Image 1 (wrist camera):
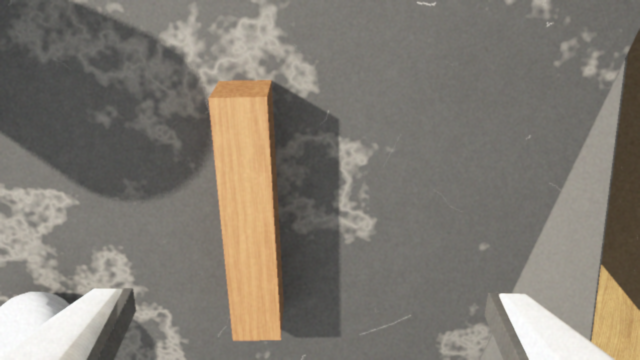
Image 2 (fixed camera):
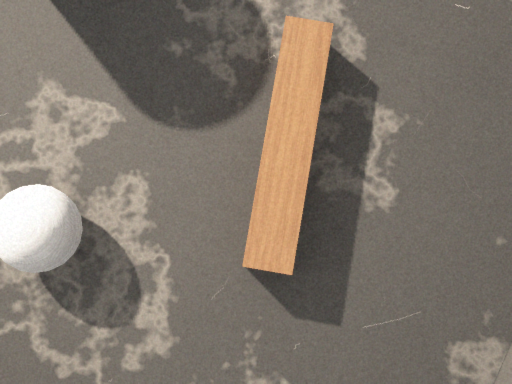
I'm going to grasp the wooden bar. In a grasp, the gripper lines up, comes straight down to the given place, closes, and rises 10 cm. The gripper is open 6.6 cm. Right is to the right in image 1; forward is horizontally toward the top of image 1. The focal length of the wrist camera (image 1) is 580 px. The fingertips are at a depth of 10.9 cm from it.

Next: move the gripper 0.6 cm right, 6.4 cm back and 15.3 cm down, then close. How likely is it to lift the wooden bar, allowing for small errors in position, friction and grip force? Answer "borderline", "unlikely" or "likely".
unlikely

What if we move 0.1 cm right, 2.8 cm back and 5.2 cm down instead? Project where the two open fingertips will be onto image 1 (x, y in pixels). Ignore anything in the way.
[203, 270] and [431, 273]

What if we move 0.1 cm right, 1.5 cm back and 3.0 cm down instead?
[182, 276] and [450, 279]

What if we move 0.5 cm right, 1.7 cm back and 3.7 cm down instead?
[202, 268] and [457, 271]

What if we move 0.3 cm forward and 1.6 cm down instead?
[155, 242] and [466, 246]

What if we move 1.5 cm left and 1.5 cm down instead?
[83, 255] and [395, 259]
